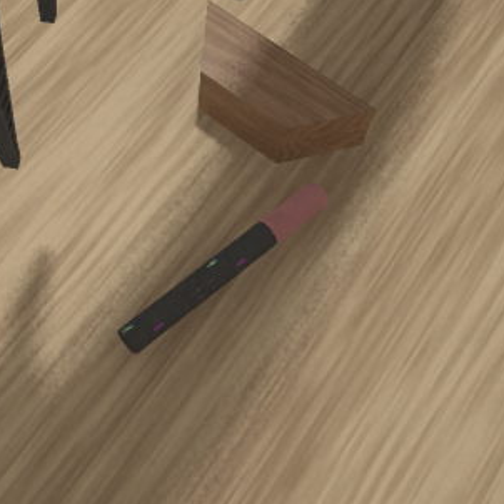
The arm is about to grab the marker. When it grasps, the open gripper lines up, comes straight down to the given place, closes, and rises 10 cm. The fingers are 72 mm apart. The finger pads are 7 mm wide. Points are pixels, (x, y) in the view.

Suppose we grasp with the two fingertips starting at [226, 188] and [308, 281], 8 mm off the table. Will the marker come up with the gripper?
Yes.
